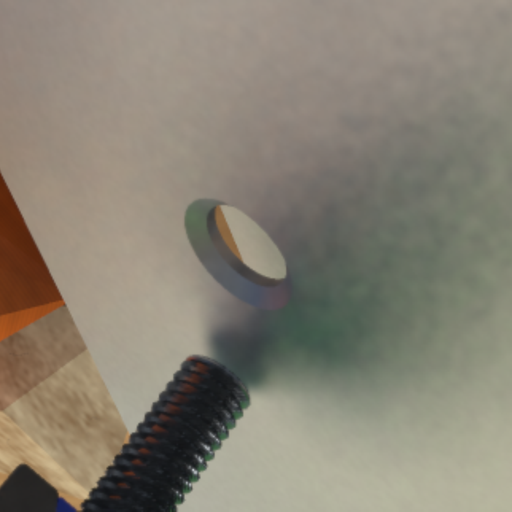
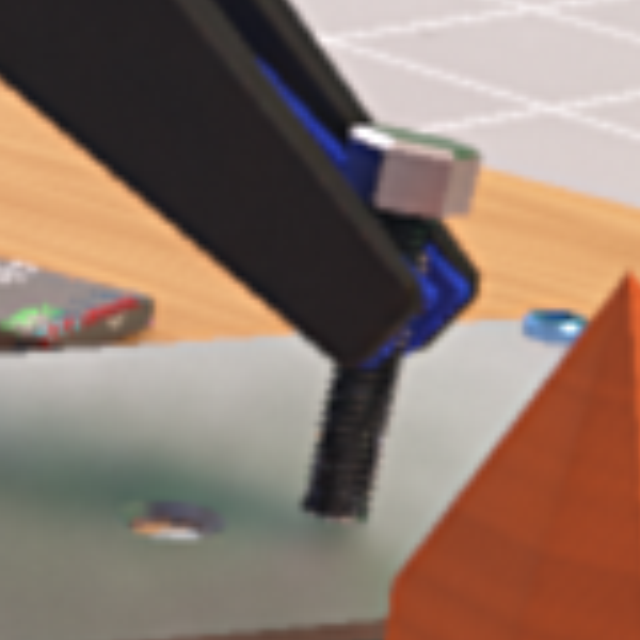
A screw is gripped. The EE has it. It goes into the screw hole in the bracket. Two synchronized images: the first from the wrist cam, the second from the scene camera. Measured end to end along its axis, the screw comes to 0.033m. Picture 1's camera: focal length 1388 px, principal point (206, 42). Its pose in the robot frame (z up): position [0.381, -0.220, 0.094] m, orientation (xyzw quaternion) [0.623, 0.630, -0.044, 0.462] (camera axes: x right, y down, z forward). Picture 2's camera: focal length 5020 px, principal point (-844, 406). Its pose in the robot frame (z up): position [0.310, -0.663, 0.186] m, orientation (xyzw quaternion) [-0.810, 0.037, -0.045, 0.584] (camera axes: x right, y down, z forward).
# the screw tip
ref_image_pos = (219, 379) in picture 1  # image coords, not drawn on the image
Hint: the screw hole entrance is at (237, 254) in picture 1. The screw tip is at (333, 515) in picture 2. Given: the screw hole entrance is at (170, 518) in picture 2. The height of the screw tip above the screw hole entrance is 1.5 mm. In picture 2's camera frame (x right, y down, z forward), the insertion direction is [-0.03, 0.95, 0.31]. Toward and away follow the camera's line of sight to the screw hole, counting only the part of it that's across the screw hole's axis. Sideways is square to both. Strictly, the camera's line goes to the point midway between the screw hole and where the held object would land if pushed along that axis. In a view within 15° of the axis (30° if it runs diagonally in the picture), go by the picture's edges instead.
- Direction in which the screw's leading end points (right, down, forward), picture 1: [0.55, -0.65, 0.53]

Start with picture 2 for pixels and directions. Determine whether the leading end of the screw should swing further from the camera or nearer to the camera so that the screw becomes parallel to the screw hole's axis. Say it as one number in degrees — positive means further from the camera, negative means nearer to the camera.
+7

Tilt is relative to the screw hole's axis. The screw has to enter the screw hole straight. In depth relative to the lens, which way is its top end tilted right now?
Away from the lens
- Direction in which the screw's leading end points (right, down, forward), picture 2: [-0.16, 0.96, 0.23]
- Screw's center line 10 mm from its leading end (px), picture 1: (142, 488)
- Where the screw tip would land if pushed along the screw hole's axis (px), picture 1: (231, 366)
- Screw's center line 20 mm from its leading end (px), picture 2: (385, 285)
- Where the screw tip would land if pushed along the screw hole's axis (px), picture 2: (331, 532)

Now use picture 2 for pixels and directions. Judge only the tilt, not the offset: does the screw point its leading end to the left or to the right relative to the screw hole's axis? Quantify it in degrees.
6° left
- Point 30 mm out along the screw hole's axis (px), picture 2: (204, 177)

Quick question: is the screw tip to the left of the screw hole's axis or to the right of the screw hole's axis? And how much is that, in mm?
13.4 mm right
